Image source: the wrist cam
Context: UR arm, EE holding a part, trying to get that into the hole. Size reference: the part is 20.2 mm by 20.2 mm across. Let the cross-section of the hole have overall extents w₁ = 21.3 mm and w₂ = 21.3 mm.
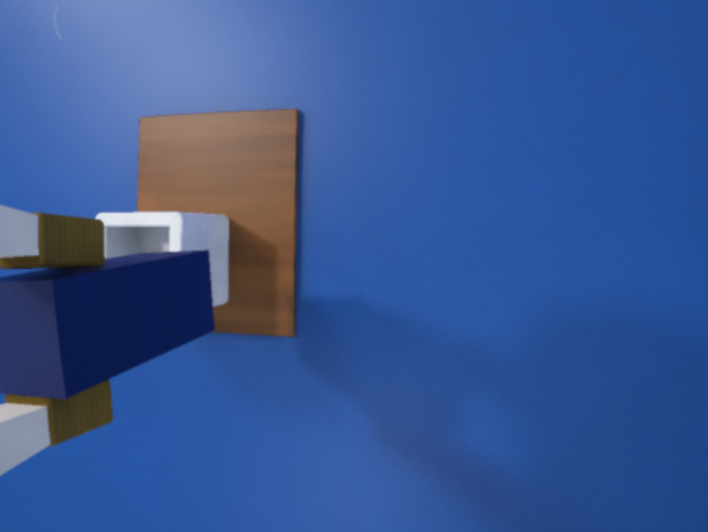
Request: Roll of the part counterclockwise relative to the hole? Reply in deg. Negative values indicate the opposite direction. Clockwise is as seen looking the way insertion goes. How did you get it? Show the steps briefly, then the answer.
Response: Across its tip, its midline runs from (173, 251) to (179, 330)
Matched to the hole, that would run from (175, 251) to (177, 330)
So it's rolled about 3° counterclockwise
Answer: 3

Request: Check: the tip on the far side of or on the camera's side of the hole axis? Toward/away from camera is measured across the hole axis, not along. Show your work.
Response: Tip at (176, 291), hole at (136, 263)
Gap along the axis ≈ 16.3 mm
Pushed straight in, it lands at (202, 286)
Its miss has a component of 62.7 px towards the camera
Scale that way ≈ 3.12 px/mm
Offset = 62.7 / 3.12 = 20.1 mm
Answer: Camera's side

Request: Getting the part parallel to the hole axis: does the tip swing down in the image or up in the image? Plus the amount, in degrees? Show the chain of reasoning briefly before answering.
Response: Tip at (176, 291)
50 mm back along its center line: (56, 326)
If it were straight, that would be at (59, 313)
The difference has a component of 13.1 px down in the image
At about 5.32 px/mm, that's 13.1 / 5.32 = 2.5 mm
Its rear end leans asin(2.5 / 50) = 3° that way, so its tip points up in the image
Answer: Down, 3°
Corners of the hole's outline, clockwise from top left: (105, 226), (169, 226), (169, 302), (106, 298)
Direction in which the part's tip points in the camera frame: [0.22, -0.13, 0.97]
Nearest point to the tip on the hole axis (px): (106, 266)
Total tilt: 3°
